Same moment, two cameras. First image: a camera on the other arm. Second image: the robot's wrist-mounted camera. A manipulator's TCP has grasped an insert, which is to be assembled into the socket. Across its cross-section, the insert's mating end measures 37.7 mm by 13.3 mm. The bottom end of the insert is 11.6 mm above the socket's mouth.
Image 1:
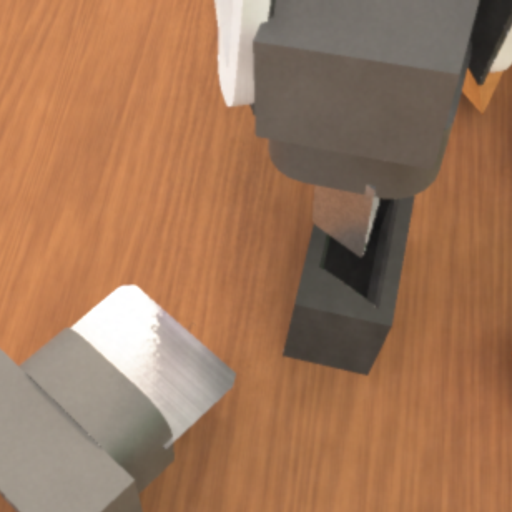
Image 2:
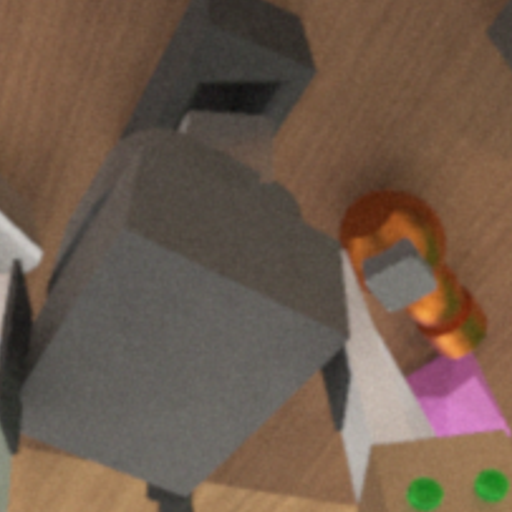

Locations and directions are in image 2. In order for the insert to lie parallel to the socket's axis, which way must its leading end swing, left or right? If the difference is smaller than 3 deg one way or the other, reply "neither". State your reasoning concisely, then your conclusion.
Leading end at x=189, y=166
50 mm back along its center line: x=163, y=353
If it were straight, that would be at x=194, y=364
The difference has a component of 30.1 px left
At about 6.91 px/mm, that's 30.1 / 6.91 = 4.4 mm
Its tail end leans asin(4.4 / 50) = 5° that way, so its leading end points right
=> Left
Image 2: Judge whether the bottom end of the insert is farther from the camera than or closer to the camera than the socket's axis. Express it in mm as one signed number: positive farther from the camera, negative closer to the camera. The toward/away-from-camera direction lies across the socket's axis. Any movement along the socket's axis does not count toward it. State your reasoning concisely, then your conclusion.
Image 2: leading end at x=189, y=166, socket at x=206, y=144
Image 1: leading end at x=352, y=195, socket at x=360, y=231
Let g be the gap along the axis, d the offset away from image 2's camera, and s the offset to the right in image 2
s ≈ -3.5 mm
In image 2 it looks 4.0 mm out along the axis: 0.55 g + 0.83 d + 0.02 s = 4.0
In image 1 it looks 7.5 mm out along the axis: 0.62 g - 0.66 d + 0.42 s = 7.5
Solving: g = 11.5 mm, d = -2.7 mm
=> -2.7
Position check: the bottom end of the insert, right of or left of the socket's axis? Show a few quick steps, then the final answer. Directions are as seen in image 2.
Leading end at x=189, y=166, socket at x=206, y=144
Gap along the axis ≈ 11.6 mm
Pushed straight in, it lands at x=189, y=134
Its miss has a component of 17.3 px left
Scale that way ≈ 4.92 px/mm
Offset = 17.3 / 4.92 = 3.5 mm
=> Left
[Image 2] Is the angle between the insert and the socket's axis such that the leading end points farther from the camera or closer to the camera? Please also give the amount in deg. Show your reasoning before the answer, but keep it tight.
Leading end at x=189, y=166
50 mm back along its center line: x=163, y=353
If it were straight, that would be at x=194, y=364
The difference has a component of 10.4 px closer to the camera
At about 4.55 px/mm, that's 10.4 / 4.55 = 2.3 mm
Its tail end leans asin(2.3 / 50) = 3° that way, so its leading end points farther from the camera
=> 3 deg farther
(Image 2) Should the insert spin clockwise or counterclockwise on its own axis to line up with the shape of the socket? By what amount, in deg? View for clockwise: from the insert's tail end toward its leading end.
4 deg counterclockwise
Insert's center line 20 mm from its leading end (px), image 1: x=361, y=130
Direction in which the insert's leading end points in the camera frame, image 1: [0.08, 0.43, 0.90]
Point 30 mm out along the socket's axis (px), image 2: x=211, y=238
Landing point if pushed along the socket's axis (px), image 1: x=343, y=225
